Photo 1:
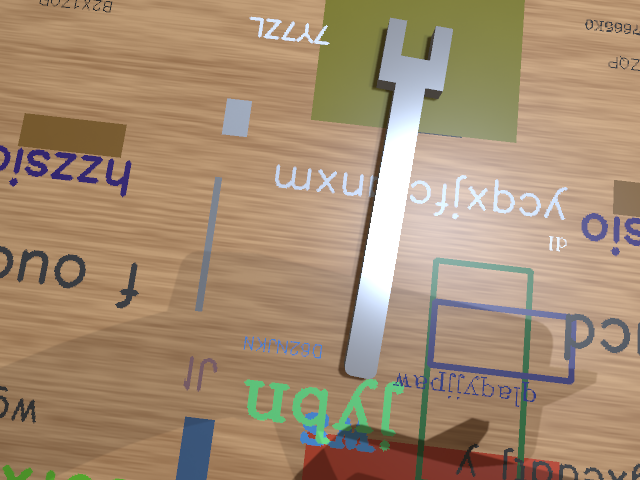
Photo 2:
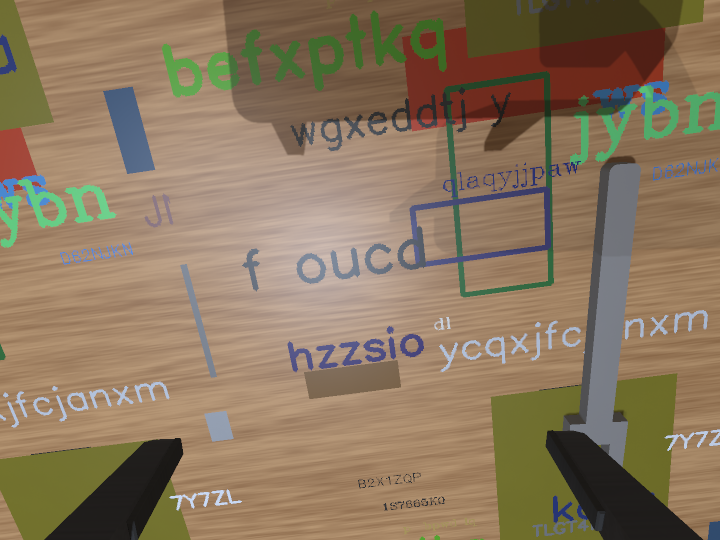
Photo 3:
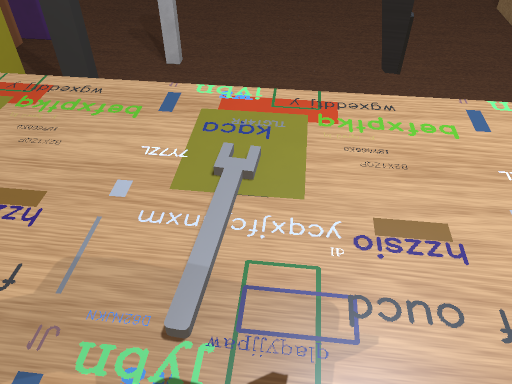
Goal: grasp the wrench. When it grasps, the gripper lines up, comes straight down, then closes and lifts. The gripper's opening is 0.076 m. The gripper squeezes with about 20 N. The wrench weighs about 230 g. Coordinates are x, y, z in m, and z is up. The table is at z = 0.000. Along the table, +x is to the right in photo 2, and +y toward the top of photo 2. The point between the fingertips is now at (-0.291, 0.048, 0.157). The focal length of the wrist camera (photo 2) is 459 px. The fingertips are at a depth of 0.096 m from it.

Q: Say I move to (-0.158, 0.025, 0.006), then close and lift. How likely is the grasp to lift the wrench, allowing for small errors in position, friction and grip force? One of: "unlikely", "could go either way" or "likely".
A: likely

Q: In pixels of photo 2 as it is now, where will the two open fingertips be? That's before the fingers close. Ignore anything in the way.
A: (536, 294) and (678, 291)

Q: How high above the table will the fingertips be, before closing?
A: 0.006 m

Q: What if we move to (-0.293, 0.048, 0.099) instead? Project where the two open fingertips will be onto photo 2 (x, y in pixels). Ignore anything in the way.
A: (240, 329) and (471, 324)

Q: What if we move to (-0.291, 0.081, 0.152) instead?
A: (172, 287) and (556, 279)
